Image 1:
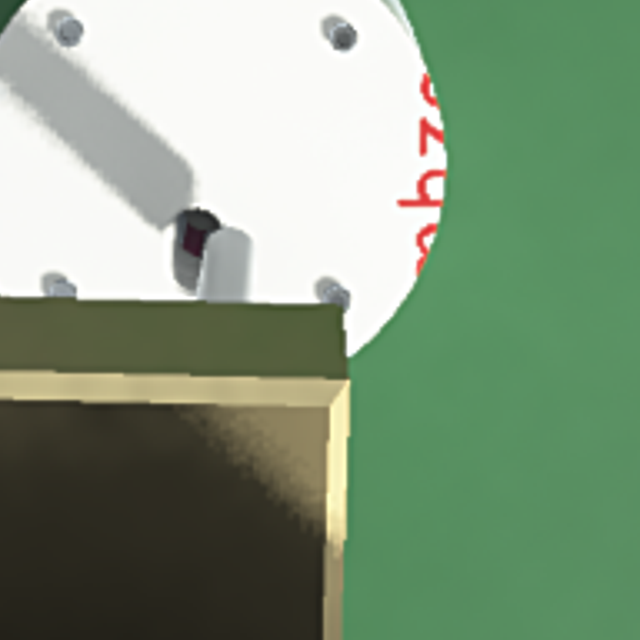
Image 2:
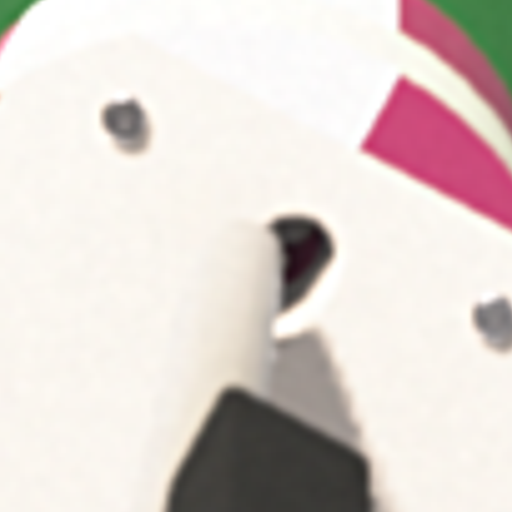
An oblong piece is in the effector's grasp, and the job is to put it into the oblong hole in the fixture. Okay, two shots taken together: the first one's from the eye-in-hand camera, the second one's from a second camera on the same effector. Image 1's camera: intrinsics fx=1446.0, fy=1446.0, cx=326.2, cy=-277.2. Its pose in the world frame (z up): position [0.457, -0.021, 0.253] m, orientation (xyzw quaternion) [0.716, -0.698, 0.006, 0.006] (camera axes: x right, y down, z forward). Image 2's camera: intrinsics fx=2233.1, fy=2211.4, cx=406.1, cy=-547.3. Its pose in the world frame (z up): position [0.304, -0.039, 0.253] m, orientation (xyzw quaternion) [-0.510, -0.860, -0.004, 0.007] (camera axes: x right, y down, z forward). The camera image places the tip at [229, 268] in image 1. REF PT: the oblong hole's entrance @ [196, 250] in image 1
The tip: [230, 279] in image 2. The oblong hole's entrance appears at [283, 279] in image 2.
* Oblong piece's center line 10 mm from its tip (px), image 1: [226, 295]
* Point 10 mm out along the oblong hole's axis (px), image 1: [190, 276]
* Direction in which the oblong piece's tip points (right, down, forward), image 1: [-0.02, 0.00, 1.00]
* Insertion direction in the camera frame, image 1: [-0.02, 0.00, 1.00]
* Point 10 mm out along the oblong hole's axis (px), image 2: [279, 319]
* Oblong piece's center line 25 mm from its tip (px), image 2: [211, 391]
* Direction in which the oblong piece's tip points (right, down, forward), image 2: [-0.02, 0.00, 1.00]
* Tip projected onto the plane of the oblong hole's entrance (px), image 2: [234, 253]
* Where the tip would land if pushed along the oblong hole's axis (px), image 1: [232, 251]

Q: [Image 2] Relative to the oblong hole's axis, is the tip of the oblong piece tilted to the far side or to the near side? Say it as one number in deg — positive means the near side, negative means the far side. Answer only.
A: 0

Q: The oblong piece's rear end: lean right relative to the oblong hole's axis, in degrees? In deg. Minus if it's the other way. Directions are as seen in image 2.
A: 0

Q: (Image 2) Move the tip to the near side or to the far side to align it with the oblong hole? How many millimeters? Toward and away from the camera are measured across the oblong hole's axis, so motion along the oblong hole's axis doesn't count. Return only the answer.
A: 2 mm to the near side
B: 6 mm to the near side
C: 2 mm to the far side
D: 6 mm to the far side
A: C

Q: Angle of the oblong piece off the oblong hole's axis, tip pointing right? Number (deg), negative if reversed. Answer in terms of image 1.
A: 0
